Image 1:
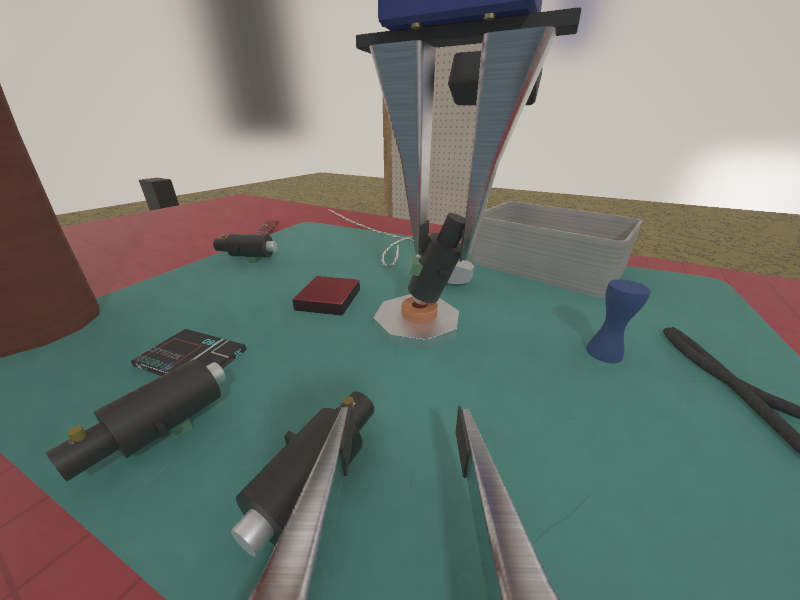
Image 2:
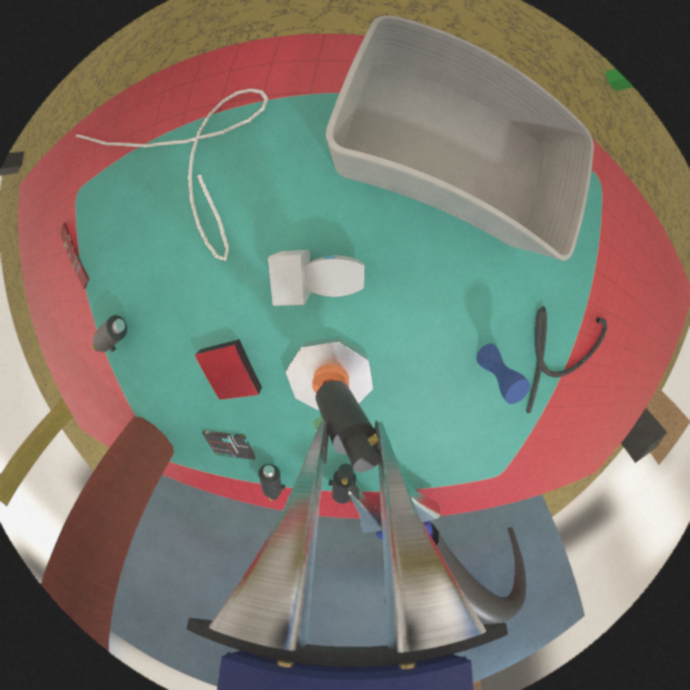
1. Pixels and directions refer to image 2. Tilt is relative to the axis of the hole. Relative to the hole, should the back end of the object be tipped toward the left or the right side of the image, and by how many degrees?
Toward the left side, 20 degrees
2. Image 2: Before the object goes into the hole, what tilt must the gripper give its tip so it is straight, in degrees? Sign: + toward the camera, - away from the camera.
+5°
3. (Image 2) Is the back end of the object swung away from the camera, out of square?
No
